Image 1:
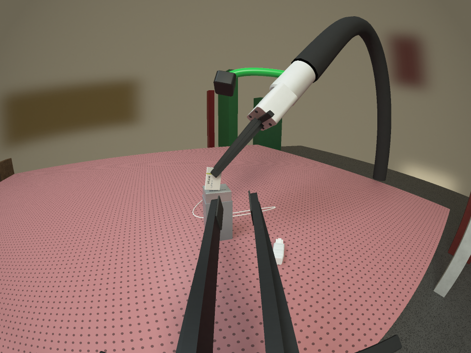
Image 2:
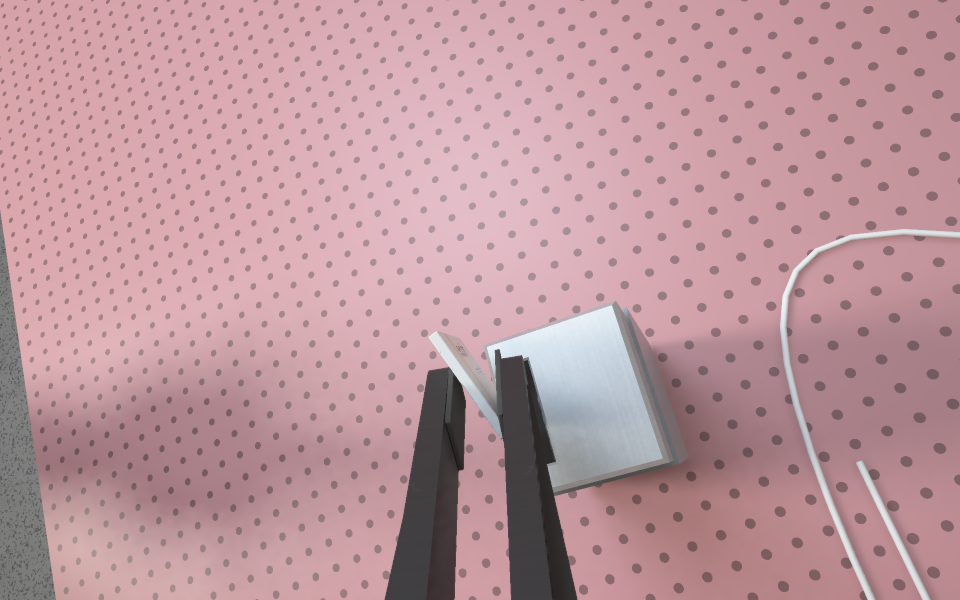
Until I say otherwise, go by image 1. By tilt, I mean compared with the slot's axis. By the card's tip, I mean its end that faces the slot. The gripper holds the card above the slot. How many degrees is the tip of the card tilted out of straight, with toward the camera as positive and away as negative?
+13°
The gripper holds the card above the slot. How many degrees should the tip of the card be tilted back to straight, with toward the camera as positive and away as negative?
-13°
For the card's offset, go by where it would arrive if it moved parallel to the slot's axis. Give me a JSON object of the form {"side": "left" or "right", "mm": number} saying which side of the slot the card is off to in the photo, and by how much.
{"side": "left", "mm": 8.1}
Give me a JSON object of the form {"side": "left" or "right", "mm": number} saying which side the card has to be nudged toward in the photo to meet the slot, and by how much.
{"side": "right", "mm": 8.1}
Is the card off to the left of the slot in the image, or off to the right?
It's off to the left.
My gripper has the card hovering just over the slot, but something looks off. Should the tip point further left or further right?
Further right.
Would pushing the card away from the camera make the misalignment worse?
No
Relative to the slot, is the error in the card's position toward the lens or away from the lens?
Toward the lens
